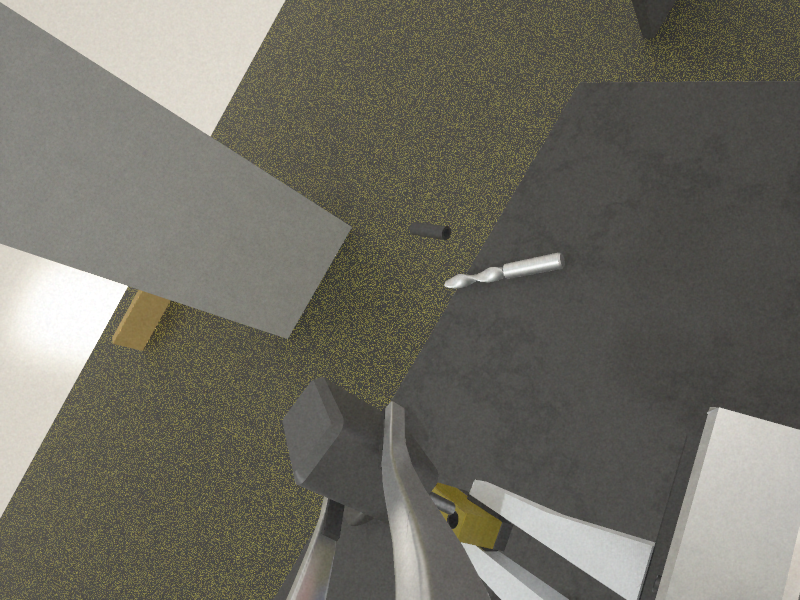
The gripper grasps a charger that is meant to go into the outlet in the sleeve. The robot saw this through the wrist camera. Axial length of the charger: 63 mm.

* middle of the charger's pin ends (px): (439, 491)
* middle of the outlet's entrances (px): (438, 507)
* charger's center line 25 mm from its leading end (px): (392, 467)
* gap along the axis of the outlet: 6 mm
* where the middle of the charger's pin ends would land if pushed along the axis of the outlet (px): (451, 494)
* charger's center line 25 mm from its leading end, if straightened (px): (387, 476)
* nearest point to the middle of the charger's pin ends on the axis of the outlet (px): (426, 504)

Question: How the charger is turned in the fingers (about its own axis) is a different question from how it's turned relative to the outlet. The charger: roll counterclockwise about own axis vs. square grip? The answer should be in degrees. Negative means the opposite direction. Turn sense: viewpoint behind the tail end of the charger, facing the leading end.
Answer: 17

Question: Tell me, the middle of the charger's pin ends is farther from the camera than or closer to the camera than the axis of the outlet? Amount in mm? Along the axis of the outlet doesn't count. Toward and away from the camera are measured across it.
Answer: 6 mm closer

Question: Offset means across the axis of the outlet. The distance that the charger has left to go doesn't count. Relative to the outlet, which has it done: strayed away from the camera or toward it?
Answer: toward

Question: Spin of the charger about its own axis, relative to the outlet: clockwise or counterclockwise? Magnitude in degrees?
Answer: 13 deg clockwise

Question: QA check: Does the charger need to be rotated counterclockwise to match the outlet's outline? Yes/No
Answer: Yes

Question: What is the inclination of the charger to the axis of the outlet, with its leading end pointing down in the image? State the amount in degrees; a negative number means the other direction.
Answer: 8

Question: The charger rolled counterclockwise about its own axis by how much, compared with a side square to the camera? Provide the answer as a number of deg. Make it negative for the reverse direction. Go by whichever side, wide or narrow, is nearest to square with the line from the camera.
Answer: -21

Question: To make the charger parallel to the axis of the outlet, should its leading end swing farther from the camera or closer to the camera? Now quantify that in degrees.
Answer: 3 deg closer
